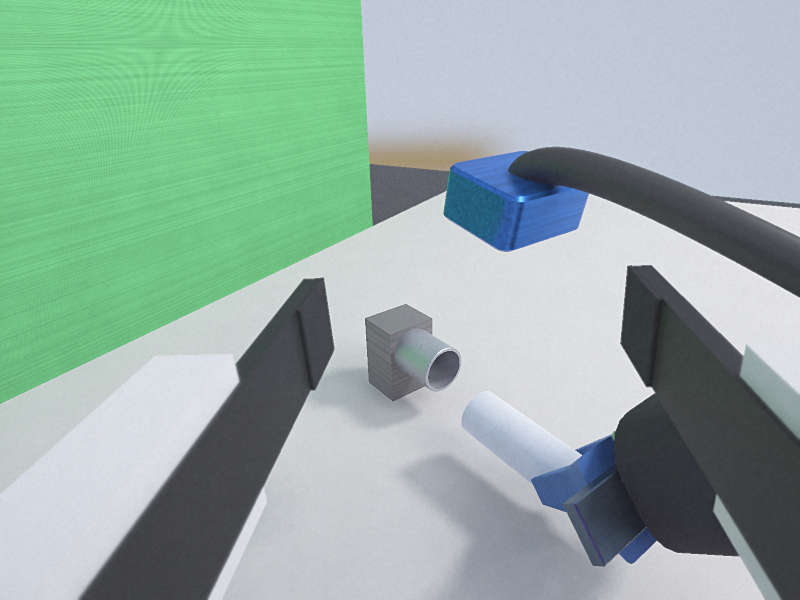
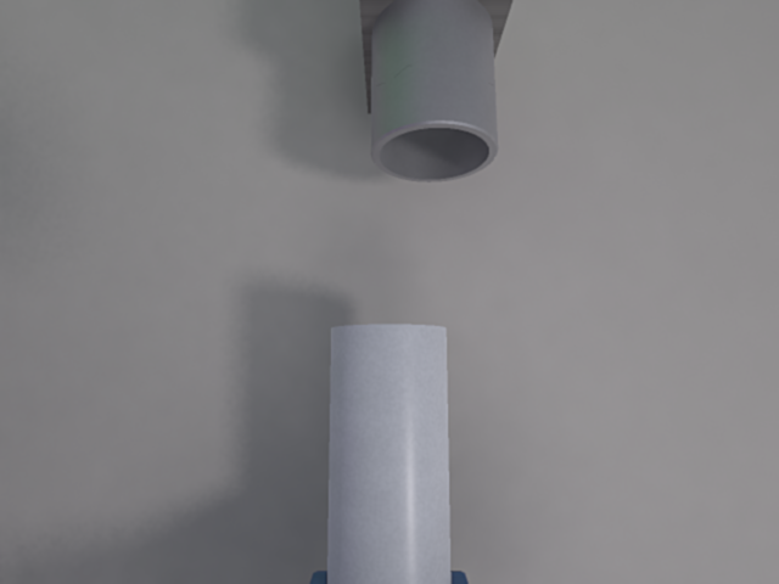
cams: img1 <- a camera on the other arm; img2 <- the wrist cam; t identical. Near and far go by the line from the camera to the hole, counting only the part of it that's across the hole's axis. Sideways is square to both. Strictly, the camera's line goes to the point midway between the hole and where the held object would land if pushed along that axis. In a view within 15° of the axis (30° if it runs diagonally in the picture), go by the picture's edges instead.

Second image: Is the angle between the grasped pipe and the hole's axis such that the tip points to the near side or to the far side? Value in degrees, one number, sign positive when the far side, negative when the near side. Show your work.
If it were straight, the grasped pipe would be seen about 83° from end-on
It's seen about 86° from end-on
Its tail end leans 86 - 83 = 3° to the far side, so its tip points to the near side
=> -3
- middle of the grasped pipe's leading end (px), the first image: [478, 411]
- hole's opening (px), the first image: [444, 370]
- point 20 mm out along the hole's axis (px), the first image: [467, 384]
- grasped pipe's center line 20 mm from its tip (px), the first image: [505, 432]
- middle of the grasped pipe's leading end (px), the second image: [388, 328]
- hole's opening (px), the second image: [433, 156]
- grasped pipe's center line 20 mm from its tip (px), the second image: [388, 422]
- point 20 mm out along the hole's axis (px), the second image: [435, 239]
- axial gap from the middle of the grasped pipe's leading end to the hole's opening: 39.8 mm
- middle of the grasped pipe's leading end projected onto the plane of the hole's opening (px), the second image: [389, 160]
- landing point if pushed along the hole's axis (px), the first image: [431, 378]

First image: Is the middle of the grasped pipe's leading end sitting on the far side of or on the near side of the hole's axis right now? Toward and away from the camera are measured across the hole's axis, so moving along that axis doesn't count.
near side
